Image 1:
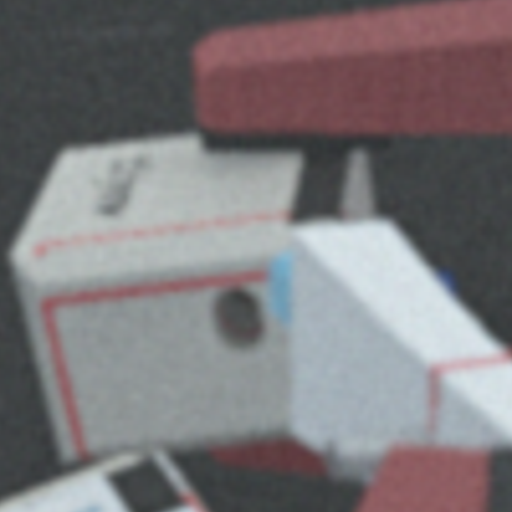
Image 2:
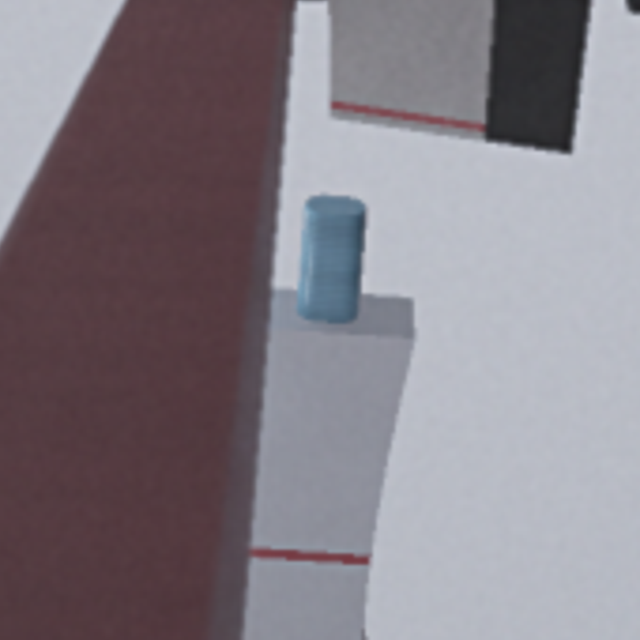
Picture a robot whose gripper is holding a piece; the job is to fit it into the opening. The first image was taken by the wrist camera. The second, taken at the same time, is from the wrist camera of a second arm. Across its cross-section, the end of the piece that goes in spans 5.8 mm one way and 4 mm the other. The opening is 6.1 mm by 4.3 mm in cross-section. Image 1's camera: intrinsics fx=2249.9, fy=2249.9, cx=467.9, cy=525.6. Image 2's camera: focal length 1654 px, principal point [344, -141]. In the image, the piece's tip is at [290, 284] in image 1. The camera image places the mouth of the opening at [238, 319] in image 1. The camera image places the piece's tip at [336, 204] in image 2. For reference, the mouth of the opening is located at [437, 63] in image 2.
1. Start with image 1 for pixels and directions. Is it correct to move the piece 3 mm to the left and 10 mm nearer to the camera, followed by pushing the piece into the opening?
No. That move goes the wrong way. Tilt the piece's rear end 23° to the left and 9° further from the camera, pivoting on its tip. Turn it 11° anticlockwise, as seen from its rear end. Shift the piece 3 mm to the left and 10 mm further from the camera. Then slide it straight in.
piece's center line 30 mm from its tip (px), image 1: [441, 421]
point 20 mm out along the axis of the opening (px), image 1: [213, 422]
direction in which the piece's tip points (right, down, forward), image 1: [-0.41, -0.40, 0.82]
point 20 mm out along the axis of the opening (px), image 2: [431, 211]
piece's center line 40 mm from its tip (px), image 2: [305, 586]
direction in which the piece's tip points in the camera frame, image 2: [0.07, -0.97, -0.24]
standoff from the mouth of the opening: 13 mm
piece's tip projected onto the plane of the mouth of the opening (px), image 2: [335, 107]
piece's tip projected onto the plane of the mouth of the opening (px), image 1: [302, 225]

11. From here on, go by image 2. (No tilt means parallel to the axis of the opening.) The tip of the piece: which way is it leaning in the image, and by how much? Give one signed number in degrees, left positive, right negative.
-4°

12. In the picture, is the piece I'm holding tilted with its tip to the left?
No

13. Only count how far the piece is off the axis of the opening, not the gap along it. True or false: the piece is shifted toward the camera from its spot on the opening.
True

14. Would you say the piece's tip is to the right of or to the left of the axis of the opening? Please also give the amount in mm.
left, 9 mm

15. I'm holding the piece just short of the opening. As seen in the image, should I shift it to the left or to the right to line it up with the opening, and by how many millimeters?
To the right, 9 mm
